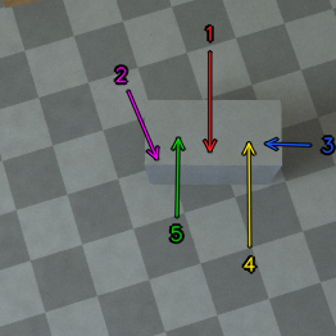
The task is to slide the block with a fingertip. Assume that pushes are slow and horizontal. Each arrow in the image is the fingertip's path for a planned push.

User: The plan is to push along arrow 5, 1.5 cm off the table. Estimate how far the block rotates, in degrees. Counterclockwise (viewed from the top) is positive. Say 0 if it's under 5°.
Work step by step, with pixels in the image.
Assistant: The push goes from (176, 216) to (178, 138).
In the image, it goes mostly up.
The center of mass is at (210, 145).
The push's line passes left of the center of mass.
Pushing up, left of the center of mass, turns it clockwise.
Answer: -30
